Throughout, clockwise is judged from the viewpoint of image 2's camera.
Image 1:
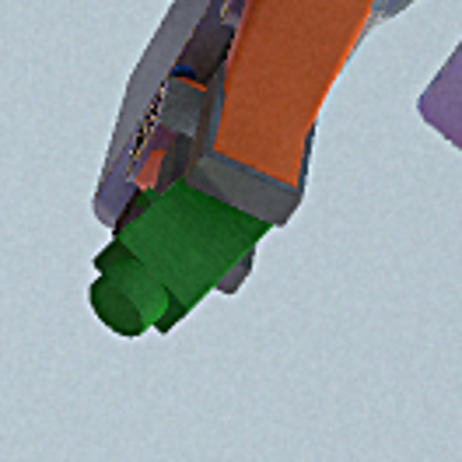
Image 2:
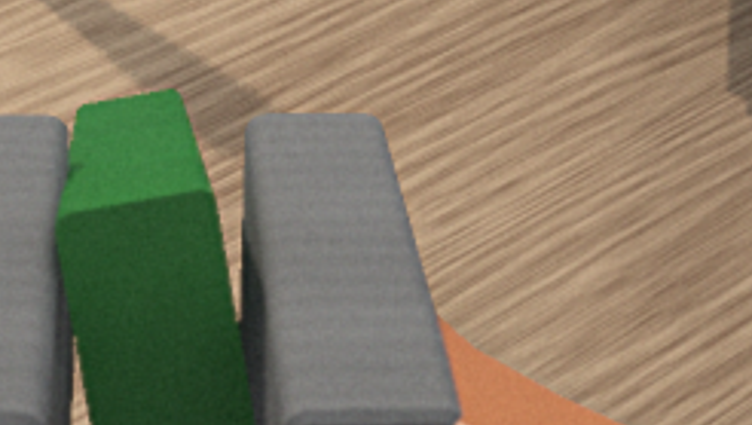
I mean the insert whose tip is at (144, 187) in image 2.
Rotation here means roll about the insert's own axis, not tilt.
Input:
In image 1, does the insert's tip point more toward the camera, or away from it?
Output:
Toward
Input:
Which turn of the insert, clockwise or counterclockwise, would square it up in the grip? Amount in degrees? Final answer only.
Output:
10° clockwise
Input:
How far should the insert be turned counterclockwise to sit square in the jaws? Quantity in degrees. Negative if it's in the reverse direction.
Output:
-10
